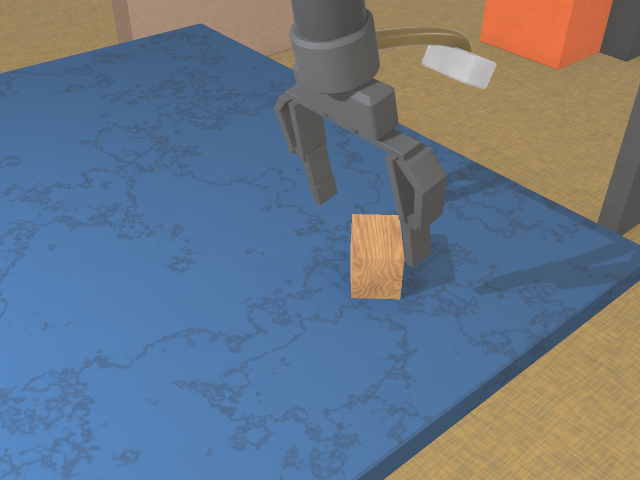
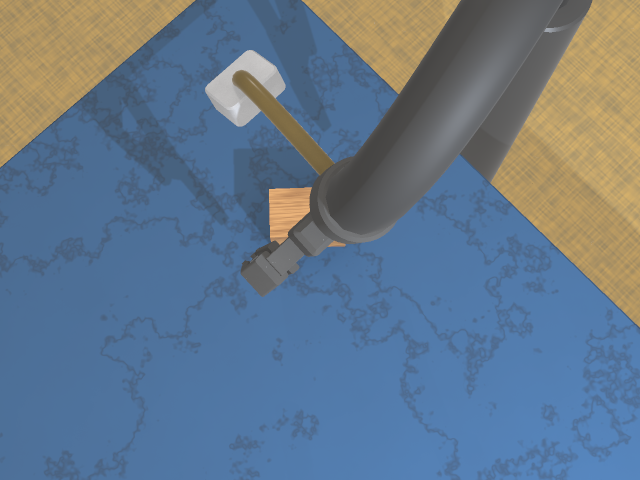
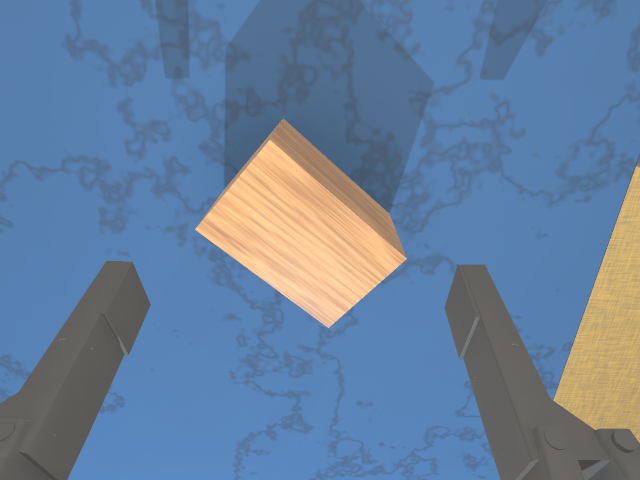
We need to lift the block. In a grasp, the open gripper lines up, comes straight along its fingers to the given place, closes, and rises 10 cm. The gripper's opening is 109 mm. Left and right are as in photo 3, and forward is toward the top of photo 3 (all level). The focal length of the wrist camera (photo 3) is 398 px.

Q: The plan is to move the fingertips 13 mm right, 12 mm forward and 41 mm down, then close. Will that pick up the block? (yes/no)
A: yes
